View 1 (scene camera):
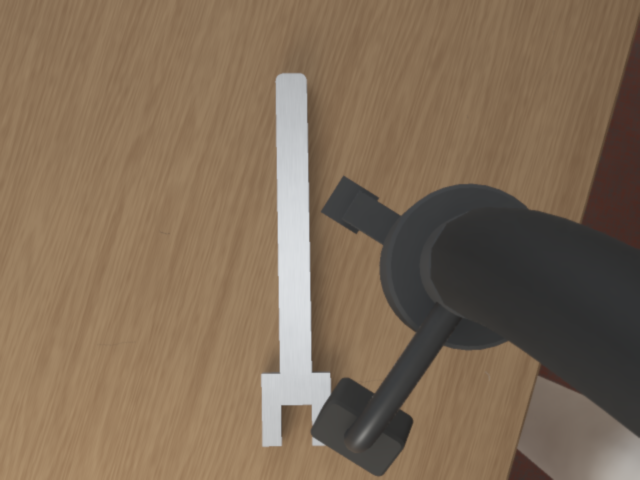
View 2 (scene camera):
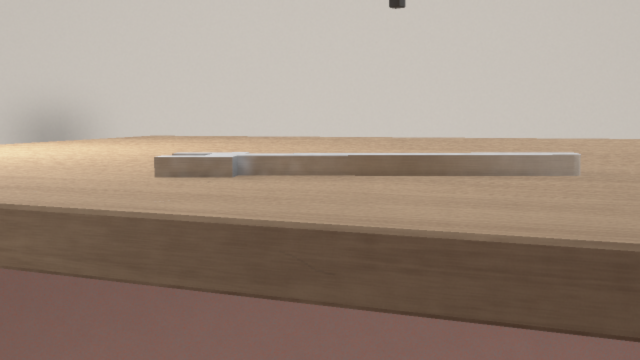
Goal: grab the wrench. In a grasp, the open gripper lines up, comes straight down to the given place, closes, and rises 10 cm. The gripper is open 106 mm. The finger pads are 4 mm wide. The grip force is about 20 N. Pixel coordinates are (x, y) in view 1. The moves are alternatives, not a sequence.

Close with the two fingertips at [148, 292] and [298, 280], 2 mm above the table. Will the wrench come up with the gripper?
No.

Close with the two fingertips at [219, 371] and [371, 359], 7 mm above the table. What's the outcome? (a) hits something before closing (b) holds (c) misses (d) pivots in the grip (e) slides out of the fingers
d

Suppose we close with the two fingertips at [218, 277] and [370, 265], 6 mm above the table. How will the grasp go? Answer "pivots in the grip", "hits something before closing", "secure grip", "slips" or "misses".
secure grip
